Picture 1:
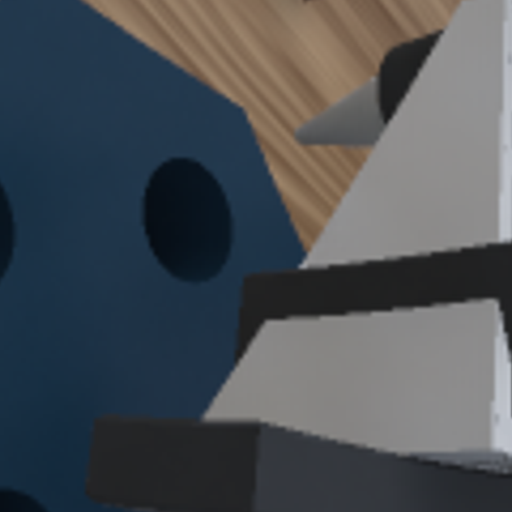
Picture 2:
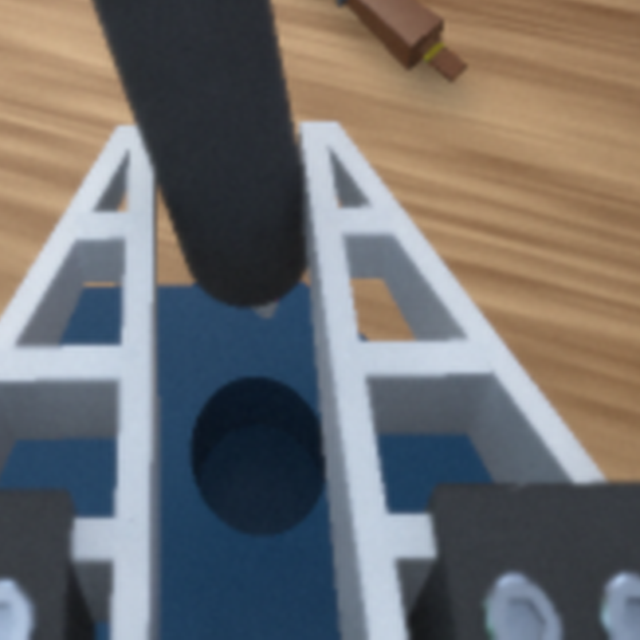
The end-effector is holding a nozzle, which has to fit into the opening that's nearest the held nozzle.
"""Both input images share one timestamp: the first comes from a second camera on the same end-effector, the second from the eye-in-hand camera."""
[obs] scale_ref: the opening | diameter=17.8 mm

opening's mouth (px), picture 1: (189, 220)
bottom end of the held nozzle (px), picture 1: (299, 136)
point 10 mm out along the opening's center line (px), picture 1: (245, 212)
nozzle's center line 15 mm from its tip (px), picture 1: (387, 111)
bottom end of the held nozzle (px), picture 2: (266, 308)
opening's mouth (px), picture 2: (258, 452)
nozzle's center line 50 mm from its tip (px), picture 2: (210, 99)
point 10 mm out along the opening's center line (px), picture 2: (257, 425)
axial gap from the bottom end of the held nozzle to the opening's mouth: 16.2 mm
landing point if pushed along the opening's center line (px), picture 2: (267, 357)
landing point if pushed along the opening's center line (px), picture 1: (209, 152)
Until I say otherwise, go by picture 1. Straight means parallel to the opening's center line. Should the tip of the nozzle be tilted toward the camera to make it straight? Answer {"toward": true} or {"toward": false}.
{"toward": true}
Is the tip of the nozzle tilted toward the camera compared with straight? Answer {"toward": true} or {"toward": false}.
{"toward": false}
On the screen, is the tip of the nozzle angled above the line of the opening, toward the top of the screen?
No
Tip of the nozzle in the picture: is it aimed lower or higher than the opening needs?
lower
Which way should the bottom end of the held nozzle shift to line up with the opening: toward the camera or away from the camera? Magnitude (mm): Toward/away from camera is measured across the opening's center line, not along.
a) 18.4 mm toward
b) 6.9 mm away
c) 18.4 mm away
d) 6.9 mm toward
d
